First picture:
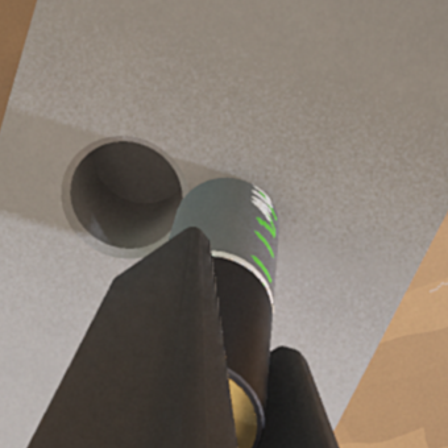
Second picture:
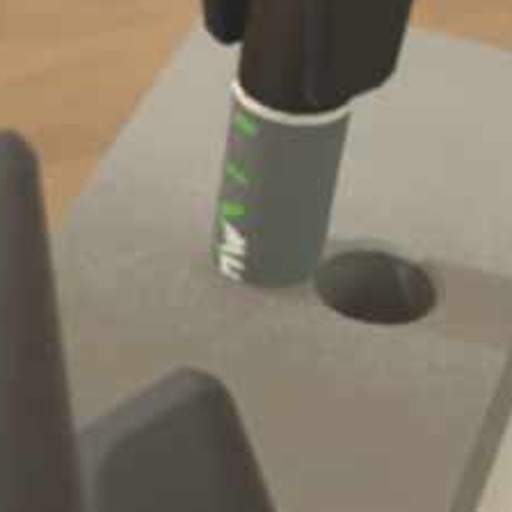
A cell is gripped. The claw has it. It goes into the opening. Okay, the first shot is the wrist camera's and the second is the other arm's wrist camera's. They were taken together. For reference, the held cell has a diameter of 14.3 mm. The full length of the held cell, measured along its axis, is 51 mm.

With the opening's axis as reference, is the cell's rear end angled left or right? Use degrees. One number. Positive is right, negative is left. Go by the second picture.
1
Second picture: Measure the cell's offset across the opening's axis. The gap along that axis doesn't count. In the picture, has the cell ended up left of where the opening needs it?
Yes
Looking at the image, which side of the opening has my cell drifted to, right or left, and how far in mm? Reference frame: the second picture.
Left, 14 mm
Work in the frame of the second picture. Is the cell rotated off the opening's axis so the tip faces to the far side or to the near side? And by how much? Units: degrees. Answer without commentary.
1° to the near side
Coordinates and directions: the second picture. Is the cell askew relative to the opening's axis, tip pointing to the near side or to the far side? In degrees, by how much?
1° to the near side
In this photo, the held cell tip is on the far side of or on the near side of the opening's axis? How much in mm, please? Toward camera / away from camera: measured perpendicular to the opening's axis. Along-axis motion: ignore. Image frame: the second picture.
1 mm to the far side
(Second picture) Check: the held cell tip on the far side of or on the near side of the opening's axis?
far side
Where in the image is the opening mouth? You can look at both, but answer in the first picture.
(125, 199)
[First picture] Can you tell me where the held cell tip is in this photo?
(227, 226)
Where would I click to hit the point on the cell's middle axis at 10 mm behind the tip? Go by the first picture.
(221, 256)
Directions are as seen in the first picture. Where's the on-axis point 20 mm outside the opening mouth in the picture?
(102, 257)
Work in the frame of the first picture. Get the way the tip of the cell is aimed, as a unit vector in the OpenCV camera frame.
[0.10, -0.48, 0.87]
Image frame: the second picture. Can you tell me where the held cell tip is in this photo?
(265, 255)
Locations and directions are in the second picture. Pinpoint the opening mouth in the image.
(376, 280)
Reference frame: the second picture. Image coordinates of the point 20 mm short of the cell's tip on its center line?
(287, 124)
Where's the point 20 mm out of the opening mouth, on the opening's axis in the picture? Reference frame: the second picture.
(402, 150)
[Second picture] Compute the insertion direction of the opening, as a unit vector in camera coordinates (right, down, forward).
[-0.04, 0.75, 0.66]
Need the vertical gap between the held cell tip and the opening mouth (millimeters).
0
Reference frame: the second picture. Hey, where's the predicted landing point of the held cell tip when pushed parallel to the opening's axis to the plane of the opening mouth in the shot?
(265, 257)
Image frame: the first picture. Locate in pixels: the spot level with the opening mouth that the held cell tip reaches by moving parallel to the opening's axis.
(227, 225)
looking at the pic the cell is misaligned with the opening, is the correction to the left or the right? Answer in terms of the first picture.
to the left
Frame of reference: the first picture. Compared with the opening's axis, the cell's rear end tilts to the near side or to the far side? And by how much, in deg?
1° to the far side
